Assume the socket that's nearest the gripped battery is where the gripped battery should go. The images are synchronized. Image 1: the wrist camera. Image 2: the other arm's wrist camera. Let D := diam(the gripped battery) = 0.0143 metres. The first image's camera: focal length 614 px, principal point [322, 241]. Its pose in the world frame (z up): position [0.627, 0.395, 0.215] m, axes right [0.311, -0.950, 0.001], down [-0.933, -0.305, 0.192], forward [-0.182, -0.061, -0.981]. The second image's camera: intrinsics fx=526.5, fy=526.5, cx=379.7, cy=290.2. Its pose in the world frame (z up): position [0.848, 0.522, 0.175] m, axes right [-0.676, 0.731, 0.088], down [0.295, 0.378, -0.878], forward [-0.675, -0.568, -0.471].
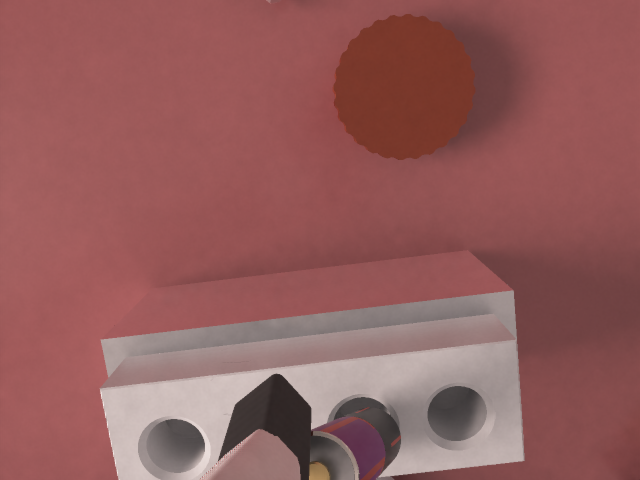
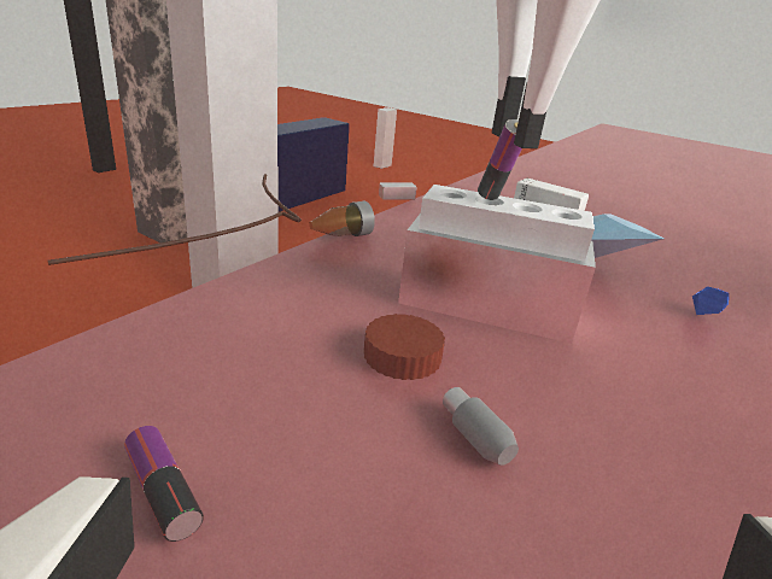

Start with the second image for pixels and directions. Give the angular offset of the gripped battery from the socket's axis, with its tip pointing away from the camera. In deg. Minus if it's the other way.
24
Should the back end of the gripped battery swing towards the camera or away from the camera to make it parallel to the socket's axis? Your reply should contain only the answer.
Away
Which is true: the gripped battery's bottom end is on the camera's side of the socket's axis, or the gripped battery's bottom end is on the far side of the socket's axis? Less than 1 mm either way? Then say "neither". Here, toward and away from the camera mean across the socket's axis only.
neither
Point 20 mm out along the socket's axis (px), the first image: [369, 473]
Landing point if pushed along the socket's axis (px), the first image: [370, 428]
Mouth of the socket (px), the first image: [363, 427]
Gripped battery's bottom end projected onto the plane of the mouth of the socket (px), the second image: [486, 199]
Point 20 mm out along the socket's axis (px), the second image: [495, 169]
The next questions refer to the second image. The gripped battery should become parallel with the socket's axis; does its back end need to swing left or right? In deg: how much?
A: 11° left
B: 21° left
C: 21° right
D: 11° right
A
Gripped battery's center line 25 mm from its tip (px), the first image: [349, 453]
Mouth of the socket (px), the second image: [489, 200]
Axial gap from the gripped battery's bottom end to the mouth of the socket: 4.9 mm
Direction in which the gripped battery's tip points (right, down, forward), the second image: [-0.17, 0.58, 0.80]
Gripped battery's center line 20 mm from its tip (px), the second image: [499, 168]
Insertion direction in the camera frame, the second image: [-0.09, 0.88, 0.47]
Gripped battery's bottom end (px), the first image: [371, 437]
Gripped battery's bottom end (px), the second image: [488, 192]
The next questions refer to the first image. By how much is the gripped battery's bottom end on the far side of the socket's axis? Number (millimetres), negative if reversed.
0.3
